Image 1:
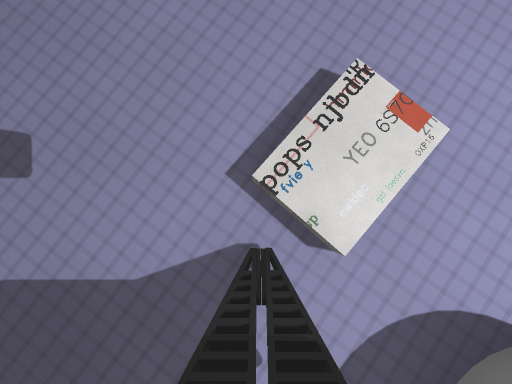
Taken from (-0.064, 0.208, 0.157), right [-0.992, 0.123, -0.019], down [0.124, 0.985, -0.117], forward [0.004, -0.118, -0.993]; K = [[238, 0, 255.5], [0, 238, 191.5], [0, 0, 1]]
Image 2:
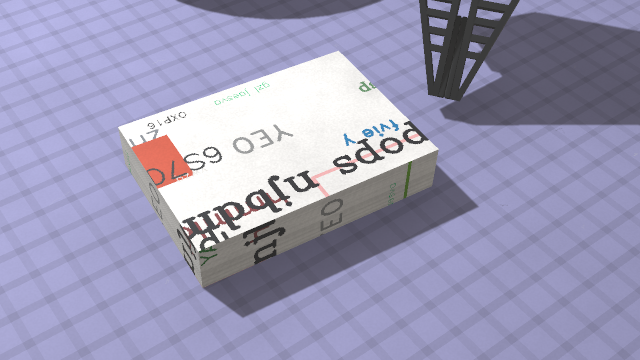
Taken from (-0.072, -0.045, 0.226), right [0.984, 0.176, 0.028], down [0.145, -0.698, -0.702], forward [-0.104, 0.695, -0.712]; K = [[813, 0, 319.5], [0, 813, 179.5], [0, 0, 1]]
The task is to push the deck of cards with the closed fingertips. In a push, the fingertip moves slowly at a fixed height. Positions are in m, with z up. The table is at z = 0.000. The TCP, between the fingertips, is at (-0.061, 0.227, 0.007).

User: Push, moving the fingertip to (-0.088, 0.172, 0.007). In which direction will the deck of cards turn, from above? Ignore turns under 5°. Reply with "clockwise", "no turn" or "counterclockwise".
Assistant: clockwise
